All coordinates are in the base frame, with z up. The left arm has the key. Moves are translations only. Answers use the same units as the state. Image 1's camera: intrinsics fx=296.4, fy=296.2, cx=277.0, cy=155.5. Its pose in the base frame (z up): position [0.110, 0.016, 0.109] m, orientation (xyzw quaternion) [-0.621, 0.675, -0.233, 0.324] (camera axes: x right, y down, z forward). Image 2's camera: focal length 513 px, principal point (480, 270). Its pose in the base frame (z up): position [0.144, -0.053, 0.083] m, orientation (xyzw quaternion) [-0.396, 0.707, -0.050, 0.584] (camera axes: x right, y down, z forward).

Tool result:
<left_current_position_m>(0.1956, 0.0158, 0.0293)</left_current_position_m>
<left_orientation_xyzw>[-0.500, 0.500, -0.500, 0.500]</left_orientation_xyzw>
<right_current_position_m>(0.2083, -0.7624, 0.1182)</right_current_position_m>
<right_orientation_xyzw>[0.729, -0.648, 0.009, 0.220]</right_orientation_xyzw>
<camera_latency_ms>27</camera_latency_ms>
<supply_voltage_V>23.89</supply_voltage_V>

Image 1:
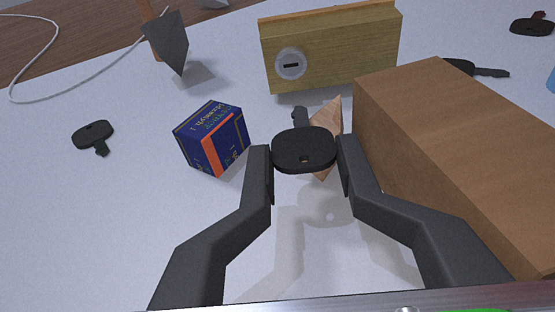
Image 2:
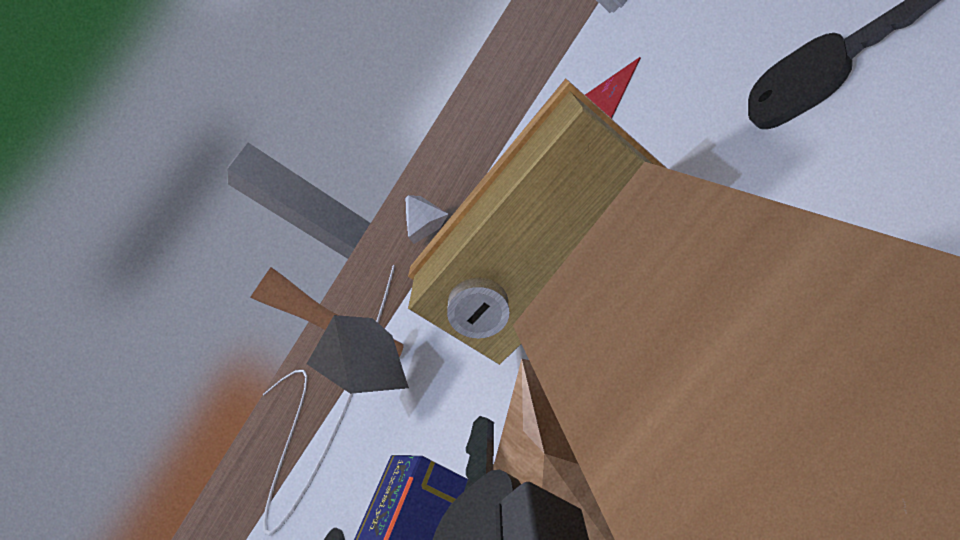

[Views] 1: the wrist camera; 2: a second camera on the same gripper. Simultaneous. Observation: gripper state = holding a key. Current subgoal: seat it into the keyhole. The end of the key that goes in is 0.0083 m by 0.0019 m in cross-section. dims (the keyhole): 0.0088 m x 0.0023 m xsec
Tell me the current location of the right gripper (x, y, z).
(0.2083, -0.7624, 0.1182)
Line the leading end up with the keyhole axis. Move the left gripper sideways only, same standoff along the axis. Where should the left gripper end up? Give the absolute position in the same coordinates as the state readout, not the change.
(0.1956, 0.0168, 0.0289)
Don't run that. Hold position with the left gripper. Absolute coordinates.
(0.1956, 0.0158, 0.0293)
